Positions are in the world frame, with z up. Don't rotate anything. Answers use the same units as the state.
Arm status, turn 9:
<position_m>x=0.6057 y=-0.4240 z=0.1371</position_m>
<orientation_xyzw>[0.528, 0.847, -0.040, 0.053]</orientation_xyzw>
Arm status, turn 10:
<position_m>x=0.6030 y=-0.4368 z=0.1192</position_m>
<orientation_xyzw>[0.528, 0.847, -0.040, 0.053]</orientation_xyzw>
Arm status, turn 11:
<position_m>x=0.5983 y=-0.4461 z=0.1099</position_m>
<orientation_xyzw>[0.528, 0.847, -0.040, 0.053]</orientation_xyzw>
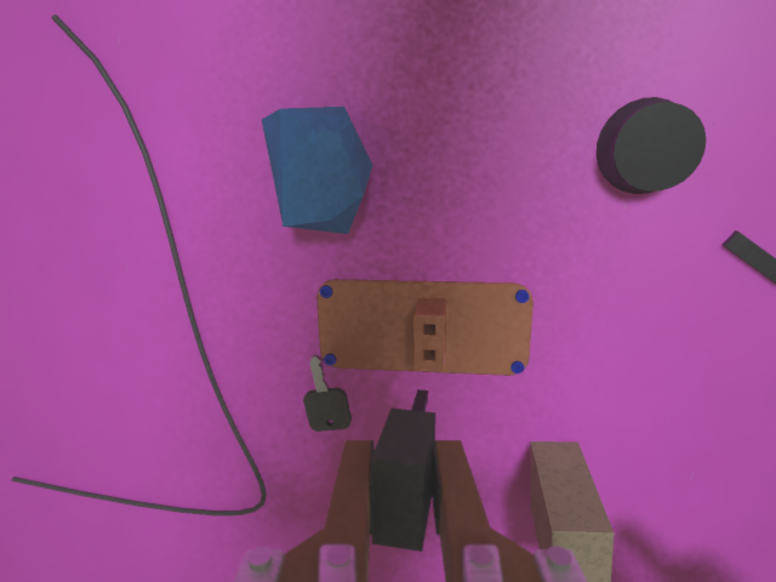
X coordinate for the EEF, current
0.5983
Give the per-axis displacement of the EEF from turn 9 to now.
x=-0.0074 y=-0.0221 z=-0.0272
